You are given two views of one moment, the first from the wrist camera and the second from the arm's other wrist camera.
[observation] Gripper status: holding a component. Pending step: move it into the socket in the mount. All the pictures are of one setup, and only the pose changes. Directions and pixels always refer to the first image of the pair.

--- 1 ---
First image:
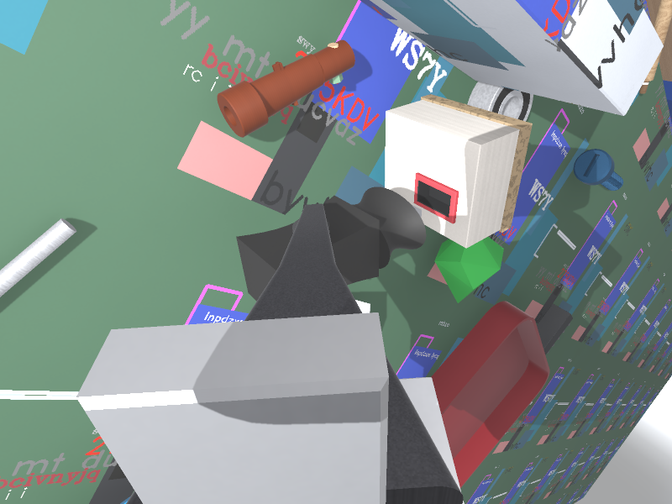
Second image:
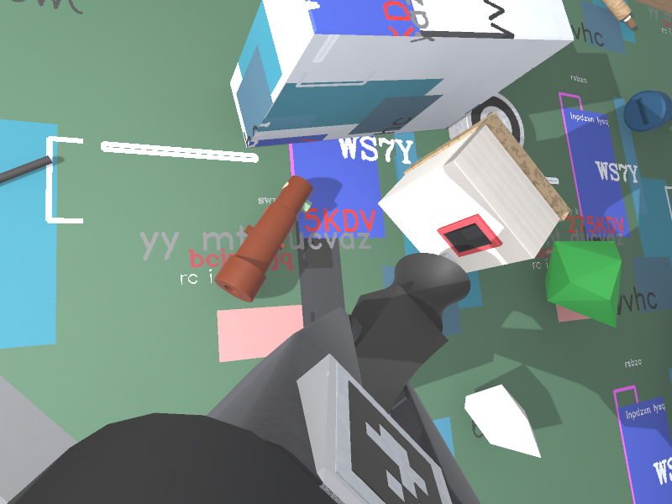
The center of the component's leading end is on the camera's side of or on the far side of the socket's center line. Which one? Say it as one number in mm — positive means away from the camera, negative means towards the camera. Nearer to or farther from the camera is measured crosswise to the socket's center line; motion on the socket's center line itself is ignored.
-5

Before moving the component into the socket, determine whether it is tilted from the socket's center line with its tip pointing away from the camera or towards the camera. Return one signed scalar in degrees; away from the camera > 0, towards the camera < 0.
2

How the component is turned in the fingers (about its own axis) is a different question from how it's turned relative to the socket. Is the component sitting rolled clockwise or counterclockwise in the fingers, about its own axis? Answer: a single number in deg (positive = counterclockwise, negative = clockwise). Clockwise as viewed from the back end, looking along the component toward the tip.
0

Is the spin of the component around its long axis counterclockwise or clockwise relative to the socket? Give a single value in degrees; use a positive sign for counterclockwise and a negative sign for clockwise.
0
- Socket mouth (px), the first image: [433, 198]
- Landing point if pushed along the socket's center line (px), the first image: [441, 194]

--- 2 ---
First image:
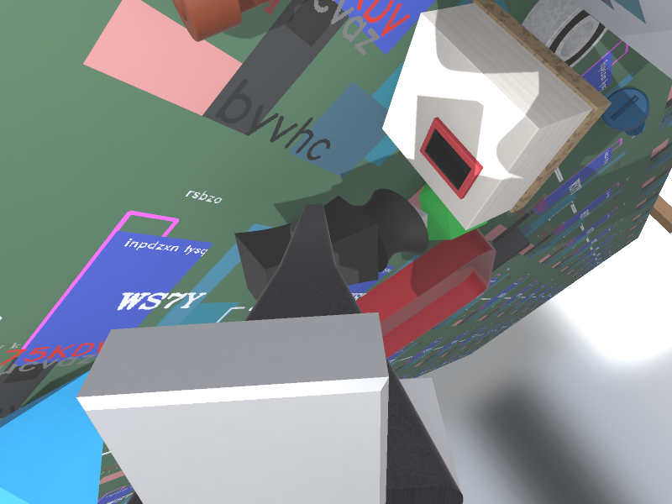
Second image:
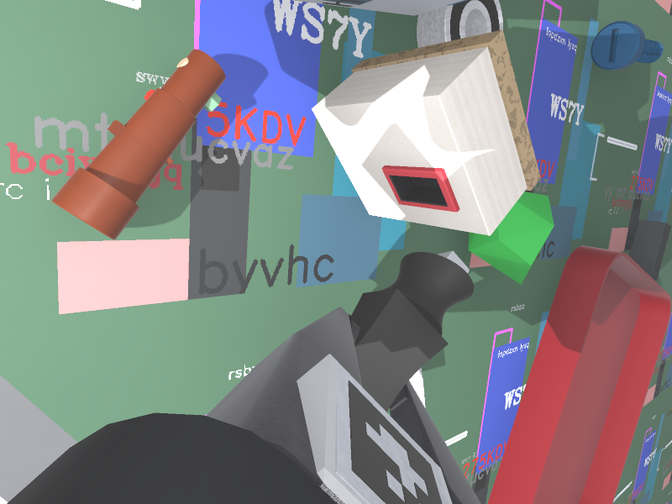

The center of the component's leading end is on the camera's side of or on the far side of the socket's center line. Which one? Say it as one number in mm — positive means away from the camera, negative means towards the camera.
26

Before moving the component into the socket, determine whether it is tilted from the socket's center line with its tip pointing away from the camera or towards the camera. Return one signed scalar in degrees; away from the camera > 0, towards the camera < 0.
0

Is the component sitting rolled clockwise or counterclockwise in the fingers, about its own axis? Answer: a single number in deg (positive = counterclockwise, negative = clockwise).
0

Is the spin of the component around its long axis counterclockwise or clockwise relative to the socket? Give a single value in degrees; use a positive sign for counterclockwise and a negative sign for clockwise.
25
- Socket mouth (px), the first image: [446, 159]
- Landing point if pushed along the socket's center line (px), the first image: [412, 214]

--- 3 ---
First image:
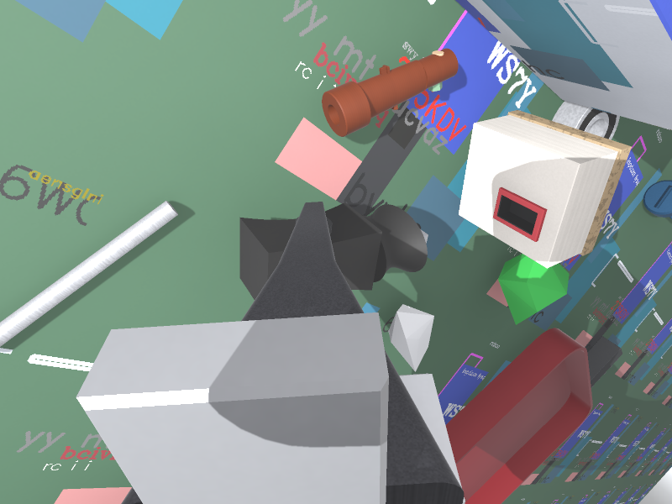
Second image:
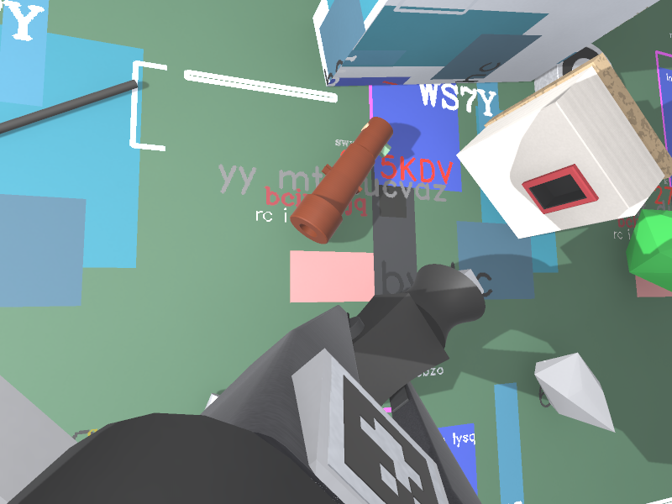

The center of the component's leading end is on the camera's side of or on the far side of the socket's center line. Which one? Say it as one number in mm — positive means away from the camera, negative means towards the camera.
8

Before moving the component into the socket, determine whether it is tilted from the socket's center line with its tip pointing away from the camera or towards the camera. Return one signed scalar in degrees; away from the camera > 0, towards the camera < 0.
5

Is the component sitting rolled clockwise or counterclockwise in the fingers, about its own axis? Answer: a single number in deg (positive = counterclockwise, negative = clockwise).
0

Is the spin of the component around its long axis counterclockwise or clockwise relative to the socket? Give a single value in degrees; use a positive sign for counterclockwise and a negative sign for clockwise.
0
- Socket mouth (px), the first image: [516, 214]
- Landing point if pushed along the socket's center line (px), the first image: [497, 205]
